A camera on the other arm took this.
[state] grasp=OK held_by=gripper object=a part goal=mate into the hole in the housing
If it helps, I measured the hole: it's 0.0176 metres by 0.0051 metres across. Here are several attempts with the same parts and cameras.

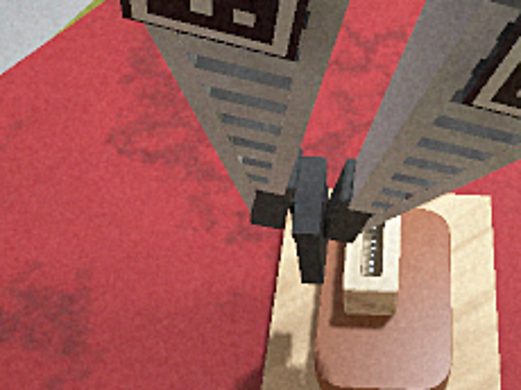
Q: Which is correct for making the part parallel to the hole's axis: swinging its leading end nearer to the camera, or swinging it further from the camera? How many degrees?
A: 0°
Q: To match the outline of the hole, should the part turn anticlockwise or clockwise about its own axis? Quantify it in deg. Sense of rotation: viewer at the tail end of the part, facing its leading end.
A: 0°
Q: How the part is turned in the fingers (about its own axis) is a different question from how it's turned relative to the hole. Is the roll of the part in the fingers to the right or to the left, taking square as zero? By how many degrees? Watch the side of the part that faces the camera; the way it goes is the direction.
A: 0°
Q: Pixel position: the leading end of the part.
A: (316, 250)
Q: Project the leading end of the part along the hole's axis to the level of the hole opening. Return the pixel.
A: (320, 279)

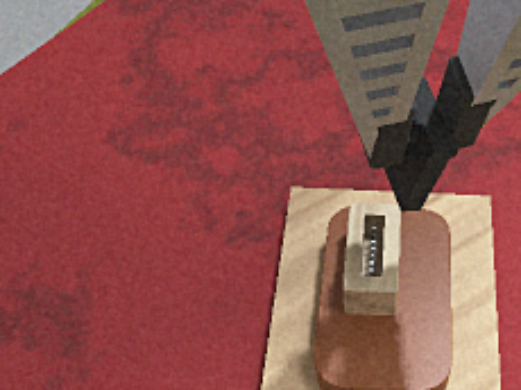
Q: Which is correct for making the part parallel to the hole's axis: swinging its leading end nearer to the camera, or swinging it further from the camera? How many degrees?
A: 1° further
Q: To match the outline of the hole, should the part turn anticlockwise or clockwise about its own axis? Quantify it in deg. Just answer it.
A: 21° clockwise
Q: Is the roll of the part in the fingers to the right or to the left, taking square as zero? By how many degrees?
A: 1° left
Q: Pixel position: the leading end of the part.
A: (397, 178)
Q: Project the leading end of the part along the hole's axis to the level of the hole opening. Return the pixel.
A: (393, 244)

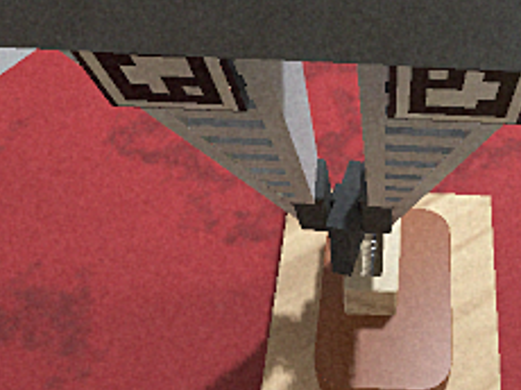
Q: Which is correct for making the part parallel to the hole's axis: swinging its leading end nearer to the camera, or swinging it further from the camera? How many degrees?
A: 0°
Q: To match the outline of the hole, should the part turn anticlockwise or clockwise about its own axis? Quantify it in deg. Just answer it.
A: 12° anticlockwise
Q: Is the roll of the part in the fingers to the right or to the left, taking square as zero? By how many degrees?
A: 12° left
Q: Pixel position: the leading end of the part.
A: (351, 245)
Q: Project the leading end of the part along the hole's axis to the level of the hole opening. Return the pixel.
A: (351, 245)

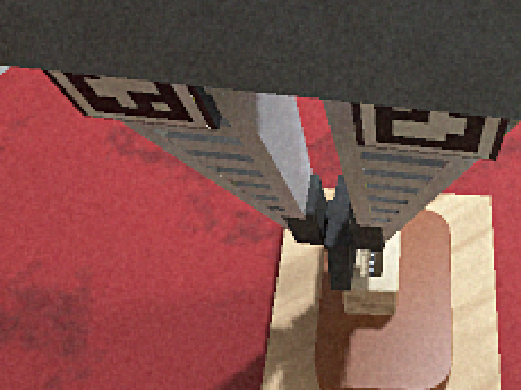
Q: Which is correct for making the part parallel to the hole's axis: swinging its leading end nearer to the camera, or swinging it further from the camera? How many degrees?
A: 0°
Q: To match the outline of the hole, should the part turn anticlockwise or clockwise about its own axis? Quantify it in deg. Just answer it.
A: 4° anticlockwise
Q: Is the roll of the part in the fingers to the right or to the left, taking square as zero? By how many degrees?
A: 1° right
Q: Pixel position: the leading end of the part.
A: (346, 259)
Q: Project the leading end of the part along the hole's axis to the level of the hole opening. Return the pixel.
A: (346, 260)

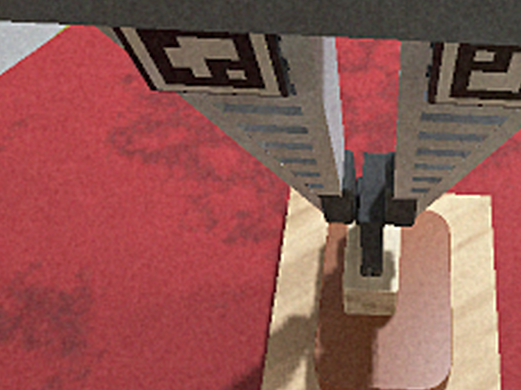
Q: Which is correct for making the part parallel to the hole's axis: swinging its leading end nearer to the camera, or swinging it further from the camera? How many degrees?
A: 0°
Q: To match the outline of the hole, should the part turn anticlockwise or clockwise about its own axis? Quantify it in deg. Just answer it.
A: 0°
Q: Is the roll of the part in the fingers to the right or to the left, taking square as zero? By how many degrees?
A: 0°
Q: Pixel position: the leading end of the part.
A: (373, 239)
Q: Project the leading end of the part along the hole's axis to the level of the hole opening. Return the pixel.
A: (373, 244)

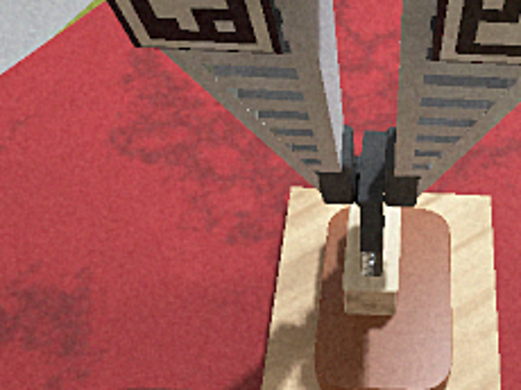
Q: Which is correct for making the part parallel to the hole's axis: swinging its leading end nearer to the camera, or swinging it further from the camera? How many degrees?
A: 0°
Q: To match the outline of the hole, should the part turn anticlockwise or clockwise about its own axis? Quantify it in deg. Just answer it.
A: 0°
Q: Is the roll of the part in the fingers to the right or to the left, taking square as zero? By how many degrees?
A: 0°
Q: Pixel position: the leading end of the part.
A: (373, 221)
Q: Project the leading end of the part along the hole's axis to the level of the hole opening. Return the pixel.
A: (372, 244)

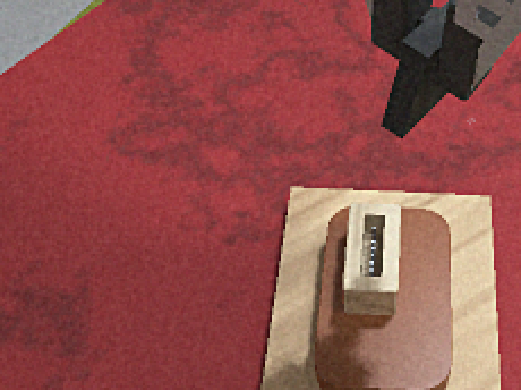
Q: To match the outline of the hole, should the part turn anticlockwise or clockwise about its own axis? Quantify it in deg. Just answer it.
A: 32° anticlockwise
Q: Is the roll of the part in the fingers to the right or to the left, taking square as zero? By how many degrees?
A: 0°
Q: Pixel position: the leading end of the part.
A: (416, 108)
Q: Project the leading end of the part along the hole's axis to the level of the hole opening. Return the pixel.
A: (406, 245)

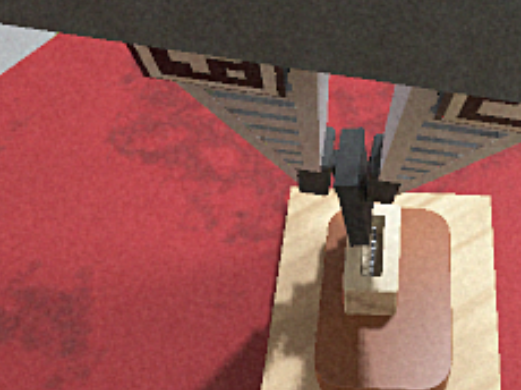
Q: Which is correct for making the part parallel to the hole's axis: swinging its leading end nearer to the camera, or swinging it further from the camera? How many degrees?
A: 8° further
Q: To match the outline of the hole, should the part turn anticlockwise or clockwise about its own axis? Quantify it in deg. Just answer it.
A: 0°
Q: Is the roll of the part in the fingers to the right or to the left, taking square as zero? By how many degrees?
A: 0°
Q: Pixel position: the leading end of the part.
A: (362, 219)
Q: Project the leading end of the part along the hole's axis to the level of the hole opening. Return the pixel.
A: (363, 233)
